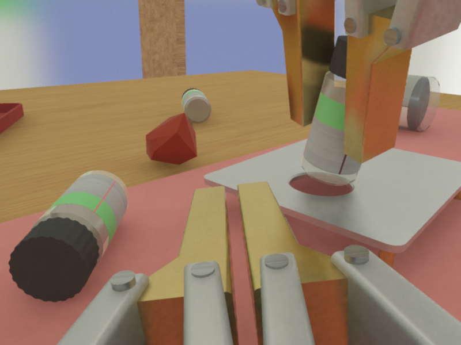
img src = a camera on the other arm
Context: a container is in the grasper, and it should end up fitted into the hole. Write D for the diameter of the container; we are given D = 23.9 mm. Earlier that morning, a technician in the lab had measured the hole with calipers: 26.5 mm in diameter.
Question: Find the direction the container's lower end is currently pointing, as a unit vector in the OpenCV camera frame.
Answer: [-0.16, 0.86, 0.48]
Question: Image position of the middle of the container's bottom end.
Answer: [327, 173]
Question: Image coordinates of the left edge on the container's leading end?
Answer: [304, 167]
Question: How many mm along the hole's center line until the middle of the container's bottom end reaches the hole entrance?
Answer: 4.1 mm
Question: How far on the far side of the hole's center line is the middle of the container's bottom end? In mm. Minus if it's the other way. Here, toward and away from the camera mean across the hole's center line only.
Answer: 1.9
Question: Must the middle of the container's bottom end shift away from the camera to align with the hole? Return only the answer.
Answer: No
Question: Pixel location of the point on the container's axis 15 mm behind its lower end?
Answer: [337, 142]
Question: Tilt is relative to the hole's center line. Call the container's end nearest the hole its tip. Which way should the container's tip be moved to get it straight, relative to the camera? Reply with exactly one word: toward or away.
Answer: toward
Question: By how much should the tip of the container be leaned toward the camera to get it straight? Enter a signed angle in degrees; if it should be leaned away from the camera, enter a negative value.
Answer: 7°
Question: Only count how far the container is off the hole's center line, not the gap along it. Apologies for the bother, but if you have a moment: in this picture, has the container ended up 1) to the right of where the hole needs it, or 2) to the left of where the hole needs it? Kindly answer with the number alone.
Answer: 1
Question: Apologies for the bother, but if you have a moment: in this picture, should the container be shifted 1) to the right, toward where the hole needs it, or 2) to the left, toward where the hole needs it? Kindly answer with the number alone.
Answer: 2
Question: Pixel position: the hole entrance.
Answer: [320, 183]
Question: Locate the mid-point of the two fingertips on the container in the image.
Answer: [338, 131]
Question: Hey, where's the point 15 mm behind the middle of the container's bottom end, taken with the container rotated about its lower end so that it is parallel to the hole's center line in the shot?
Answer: [330, 139]
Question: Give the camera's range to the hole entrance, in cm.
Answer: 17.4 cm
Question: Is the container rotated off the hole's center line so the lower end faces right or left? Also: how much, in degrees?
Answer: 10 degrees left
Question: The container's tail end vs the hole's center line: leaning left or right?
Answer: Right
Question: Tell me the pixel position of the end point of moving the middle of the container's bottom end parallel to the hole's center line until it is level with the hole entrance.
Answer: [326, 182]
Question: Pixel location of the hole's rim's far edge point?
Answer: [321, 172]
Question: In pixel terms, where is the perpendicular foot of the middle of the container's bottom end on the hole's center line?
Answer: [321, 174]
